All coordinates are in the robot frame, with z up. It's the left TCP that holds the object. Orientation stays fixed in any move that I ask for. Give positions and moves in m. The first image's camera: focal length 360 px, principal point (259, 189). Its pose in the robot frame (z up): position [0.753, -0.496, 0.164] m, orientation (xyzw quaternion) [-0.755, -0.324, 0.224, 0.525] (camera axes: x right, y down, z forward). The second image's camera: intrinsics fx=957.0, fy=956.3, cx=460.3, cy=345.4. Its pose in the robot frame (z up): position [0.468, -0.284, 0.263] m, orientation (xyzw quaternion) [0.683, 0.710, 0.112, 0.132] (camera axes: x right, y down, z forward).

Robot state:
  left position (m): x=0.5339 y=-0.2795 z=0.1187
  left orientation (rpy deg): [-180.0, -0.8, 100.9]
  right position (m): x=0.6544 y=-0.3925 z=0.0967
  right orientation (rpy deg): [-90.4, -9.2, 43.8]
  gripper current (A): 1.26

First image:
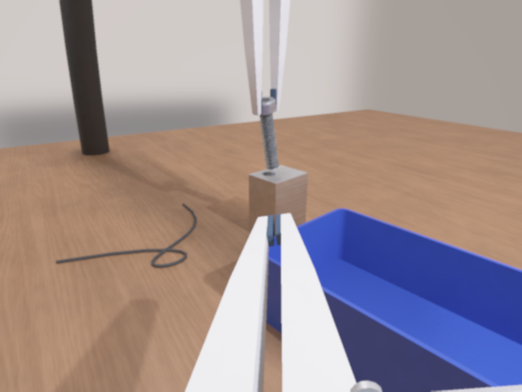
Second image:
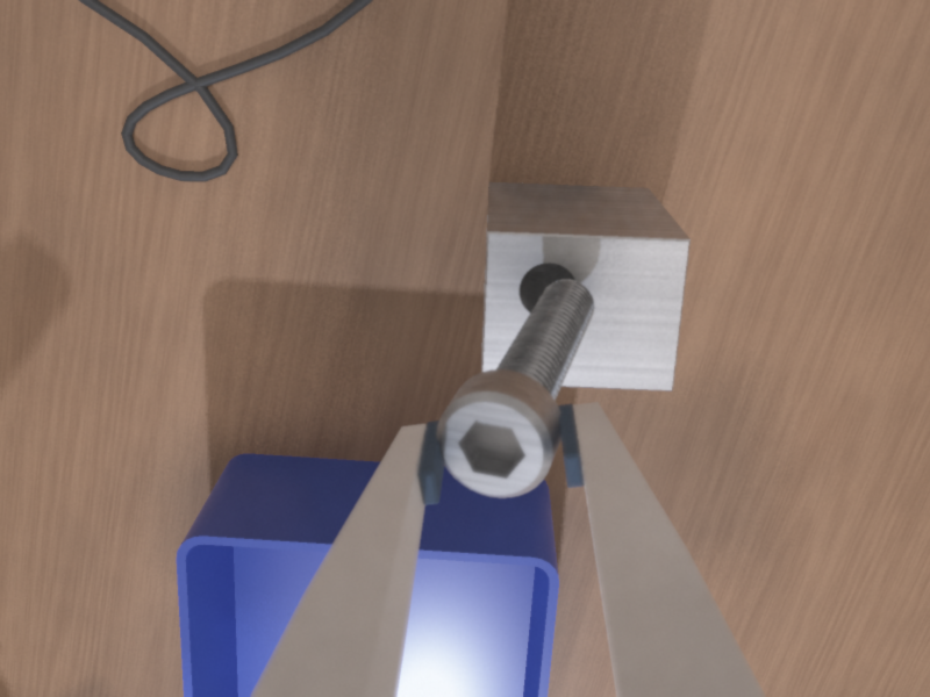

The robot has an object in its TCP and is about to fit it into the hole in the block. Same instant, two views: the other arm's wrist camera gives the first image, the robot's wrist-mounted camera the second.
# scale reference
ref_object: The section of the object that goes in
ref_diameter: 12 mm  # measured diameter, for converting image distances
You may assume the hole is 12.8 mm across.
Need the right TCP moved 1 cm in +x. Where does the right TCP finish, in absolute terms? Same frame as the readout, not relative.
x=0.6644 y=-0.3925 z=0.0967
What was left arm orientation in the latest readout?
[-180.0, -0.8, 100.9]
